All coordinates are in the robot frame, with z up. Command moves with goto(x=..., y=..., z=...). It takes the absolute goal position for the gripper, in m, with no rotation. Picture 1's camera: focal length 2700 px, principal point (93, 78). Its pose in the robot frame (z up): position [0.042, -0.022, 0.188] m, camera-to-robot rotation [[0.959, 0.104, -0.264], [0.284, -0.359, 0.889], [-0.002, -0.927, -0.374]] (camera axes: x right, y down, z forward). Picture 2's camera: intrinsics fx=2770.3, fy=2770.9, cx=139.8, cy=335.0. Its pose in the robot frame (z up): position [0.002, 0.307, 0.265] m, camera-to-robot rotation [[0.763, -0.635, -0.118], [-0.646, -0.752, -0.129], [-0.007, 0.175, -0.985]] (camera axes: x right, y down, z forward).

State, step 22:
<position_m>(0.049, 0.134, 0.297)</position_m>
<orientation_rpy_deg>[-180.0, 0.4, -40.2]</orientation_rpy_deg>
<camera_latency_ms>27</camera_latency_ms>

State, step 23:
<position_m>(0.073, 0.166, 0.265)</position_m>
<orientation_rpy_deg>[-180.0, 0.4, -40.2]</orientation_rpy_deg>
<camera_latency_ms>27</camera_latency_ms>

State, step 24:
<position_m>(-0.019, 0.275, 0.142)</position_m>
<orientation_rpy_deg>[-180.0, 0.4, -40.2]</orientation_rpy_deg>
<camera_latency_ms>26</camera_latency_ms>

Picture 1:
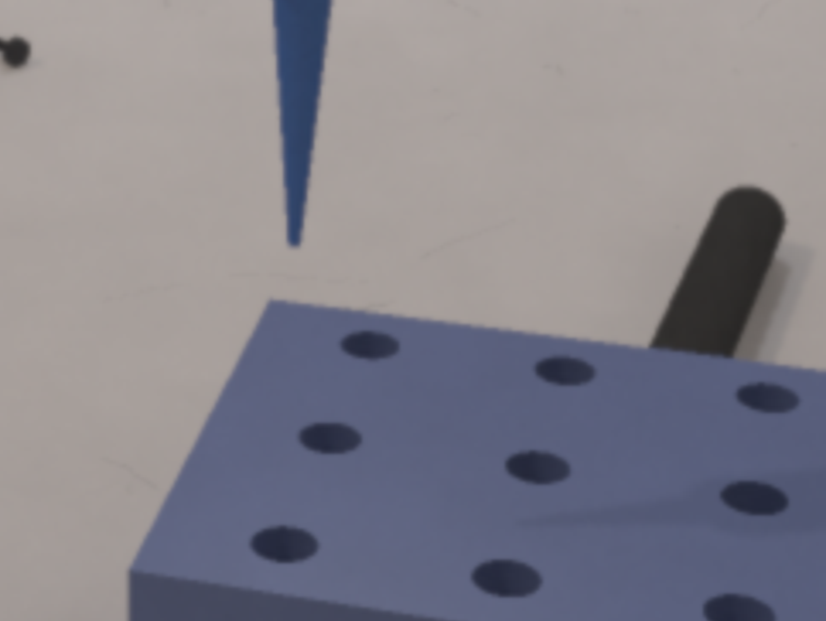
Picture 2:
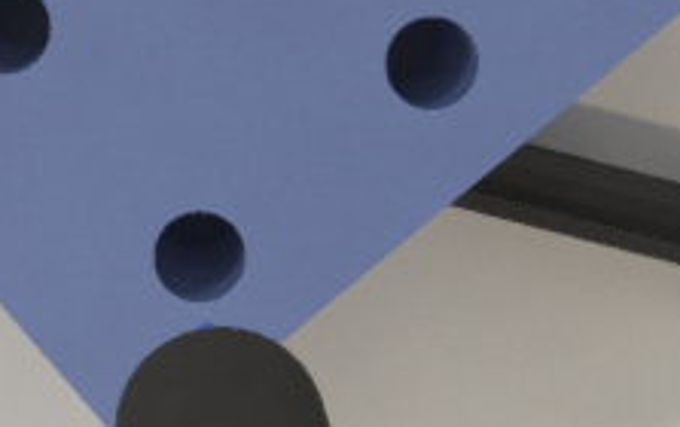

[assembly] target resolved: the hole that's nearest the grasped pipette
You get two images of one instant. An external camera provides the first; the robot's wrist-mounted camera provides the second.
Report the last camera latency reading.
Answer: 26 ms
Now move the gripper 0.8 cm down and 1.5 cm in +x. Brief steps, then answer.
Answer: Now at (-0.019, 0.275, 0.142)
Move by (0.015, 0.000, -0.008)
x: -0.019 + 0.015 = -0.004
y: 0.275 + 0.000 = 0.275
z: 0.142 - 0.008 = 0.134
Answer: goto(x=-0.004, y=0.275, z=0.134)
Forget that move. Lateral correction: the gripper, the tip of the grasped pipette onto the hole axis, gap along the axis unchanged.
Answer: goto(x=-0.019, y=0.275, z=0.142)
